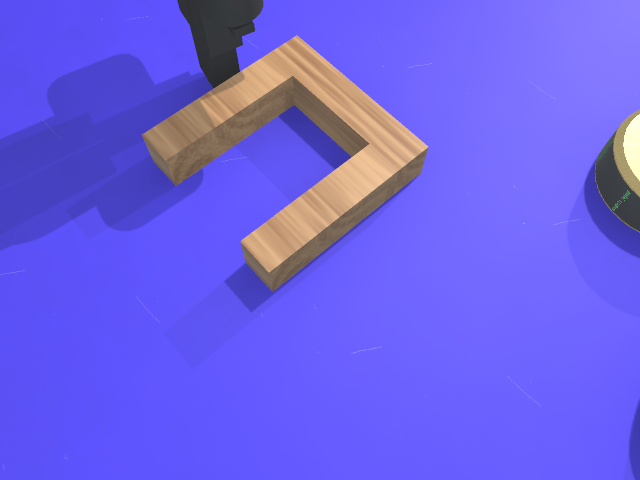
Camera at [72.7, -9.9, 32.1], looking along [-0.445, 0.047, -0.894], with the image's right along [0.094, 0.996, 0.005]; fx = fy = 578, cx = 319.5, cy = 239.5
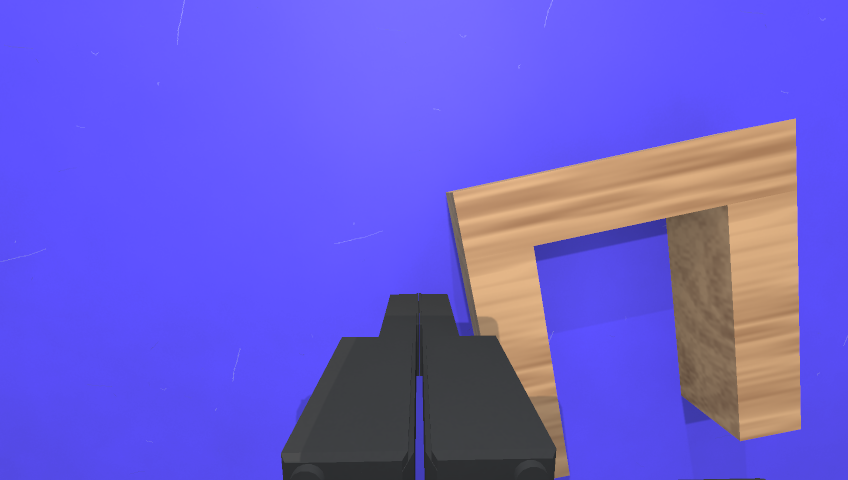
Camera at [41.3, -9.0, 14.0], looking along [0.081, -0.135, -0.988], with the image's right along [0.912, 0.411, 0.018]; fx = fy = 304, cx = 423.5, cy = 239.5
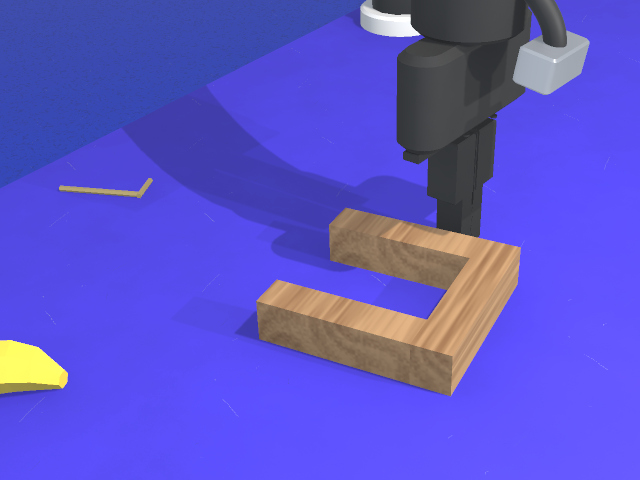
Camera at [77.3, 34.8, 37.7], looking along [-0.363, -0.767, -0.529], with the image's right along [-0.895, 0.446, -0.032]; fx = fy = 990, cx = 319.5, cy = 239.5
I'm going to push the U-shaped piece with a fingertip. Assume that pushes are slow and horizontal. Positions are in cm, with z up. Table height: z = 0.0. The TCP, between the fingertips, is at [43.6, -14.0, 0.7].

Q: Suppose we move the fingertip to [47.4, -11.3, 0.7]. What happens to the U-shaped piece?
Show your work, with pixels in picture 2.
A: The push goes from [419, 313] to [519, 295].
In picture 2, it goes mostly right.
The center of mass is at [613, 281]. Projected to the push's height, it's at [602, 276].
The push's line passes through the center of mass.
Pushing right, through the center of mass, slides it with almost no turn.
Answer: It slides along with almost no turn.
